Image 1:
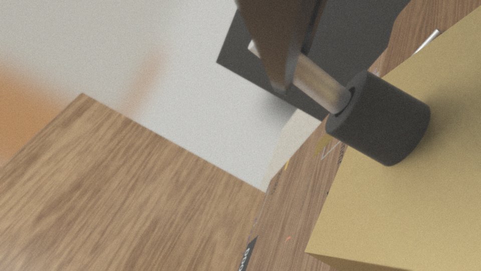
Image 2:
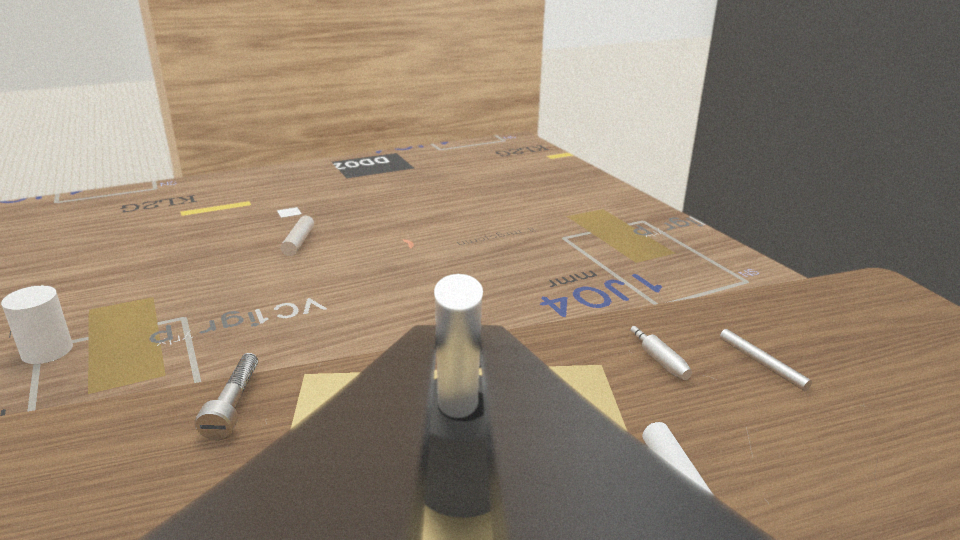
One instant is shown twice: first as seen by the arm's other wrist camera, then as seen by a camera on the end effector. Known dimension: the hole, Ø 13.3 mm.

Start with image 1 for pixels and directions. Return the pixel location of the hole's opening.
(344, 101)
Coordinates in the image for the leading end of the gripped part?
(340, 102)
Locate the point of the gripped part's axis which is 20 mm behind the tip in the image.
(300, 70)
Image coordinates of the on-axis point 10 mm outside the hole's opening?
(321, 88)
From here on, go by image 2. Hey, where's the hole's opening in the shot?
(463, 404)
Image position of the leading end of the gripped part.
(457, 400)
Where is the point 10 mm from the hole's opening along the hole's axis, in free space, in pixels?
(463, 372)
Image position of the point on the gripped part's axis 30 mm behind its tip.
(458, 321)
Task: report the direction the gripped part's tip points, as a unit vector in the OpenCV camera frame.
[-0.03, 0.72, 0.69]
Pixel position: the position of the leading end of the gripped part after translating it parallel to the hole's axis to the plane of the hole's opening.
(457, 405)
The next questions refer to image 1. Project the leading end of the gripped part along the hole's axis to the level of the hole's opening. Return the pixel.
(344, 104)
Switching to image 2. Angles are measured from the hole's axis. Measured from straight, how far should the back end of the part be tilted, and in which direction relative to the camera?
16°, away from the camera
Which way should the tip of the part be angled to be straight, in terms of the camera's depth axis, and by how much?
Toward the camera, 16°
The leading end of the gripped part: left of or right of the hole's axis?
Left
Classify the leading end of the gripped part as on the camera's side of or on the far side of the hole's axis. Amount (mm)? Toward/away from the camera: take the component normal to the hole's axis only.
Camera's side, 0.5 mm
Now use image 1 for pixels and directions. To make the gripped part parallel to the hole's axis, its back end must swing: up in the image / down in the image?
Down
